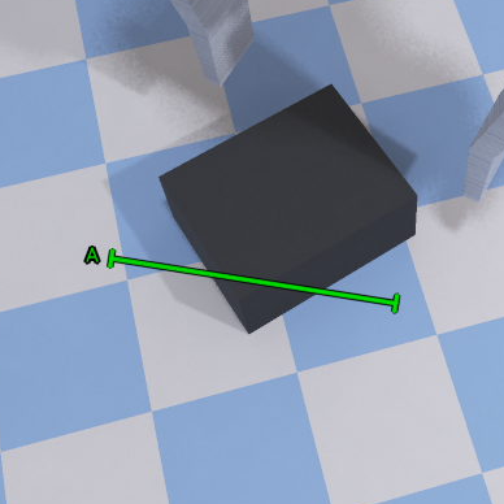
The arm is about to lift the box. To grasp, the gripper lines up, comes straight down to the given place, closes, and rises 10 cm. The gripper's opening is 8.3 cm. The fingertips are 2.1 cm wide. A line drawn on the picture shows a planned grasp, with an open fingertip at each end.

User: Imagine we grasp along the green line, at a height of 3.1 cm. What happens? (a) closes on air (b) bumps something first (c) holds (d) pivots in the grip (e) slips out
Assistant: a
